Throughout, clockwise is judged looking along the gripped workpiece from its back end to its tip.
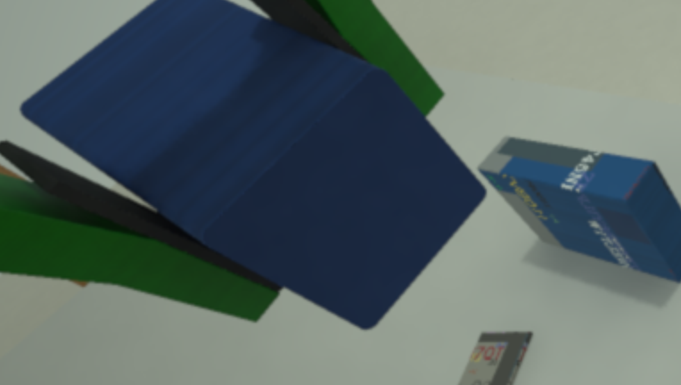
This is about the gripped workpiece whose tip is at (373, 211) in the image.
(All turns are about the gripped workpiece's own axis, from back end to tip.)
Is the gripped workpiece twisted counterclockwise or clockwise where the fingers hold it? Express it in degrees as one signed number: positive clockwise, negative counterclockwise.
-4
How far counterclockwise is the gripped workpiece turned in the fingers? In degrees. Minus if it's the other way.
4
